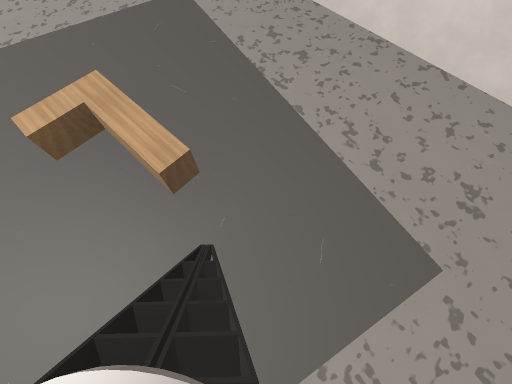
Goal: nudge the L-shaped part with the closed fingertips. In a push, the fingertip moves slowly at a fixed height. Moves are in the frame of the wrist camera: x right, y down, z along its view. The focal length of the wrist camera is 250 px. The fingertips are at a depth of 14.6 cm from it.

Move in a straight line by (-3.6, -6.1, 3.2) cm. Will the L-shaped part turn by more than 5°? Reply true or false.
true

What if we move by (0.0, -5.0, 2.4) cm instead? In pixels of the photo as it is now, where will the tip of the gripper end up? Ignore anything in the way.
(214, 167)
